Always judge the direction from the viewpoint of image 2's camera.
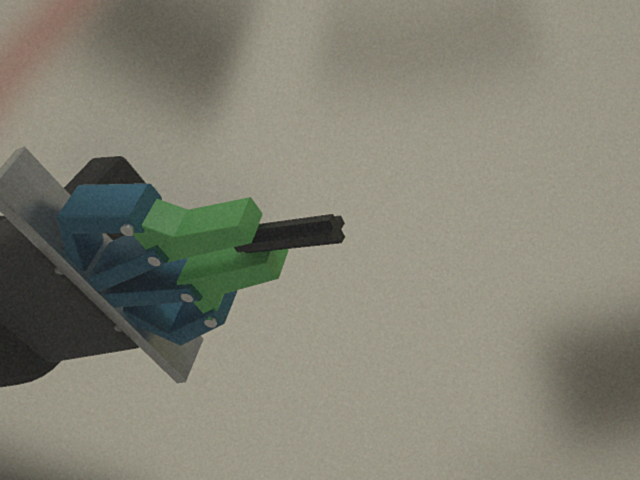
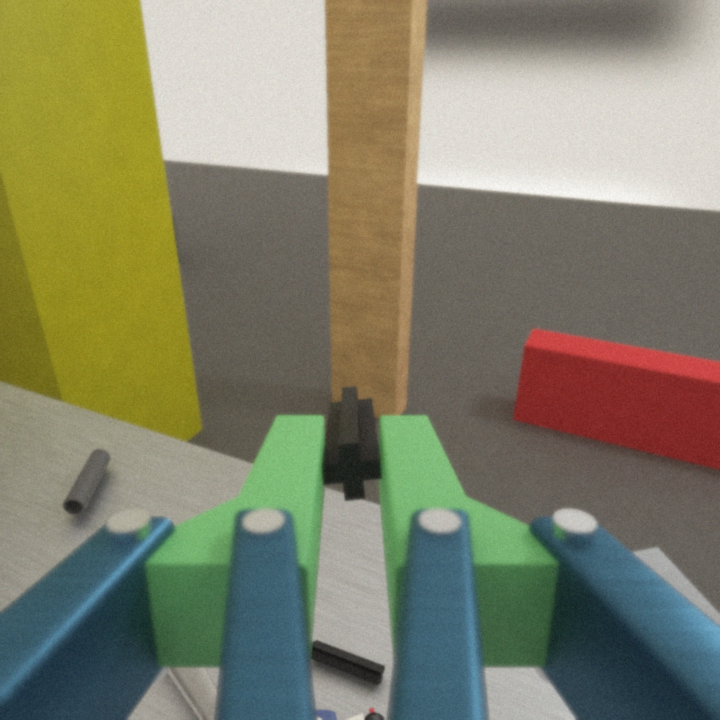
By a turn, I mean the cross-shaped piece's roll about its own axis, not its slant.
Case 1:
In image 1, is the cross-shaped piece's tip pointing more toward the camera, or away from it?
toward

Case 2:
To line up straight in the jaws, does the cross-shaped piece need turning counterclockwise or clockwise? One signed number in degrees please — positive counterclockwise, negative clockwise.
-6
